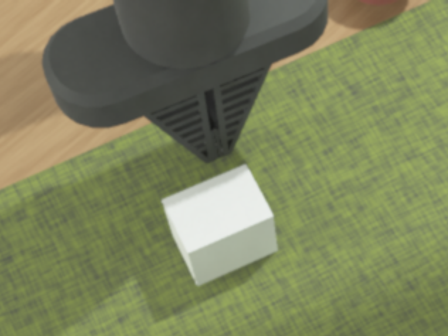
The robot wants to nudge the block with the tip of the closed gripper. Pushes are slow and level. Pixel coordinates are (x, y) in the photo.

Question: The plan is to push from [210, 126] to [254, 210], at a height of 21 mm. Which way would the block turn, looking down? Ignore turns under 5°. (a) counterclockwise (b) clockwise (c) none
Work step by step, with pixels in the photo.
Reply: In the photo, it goes mostly down.
The center of mass is at [221, 225].
The push's line passes right of the center of mass.
Pushing down, right of the center of mass, turns it clockwise.
Answer: b
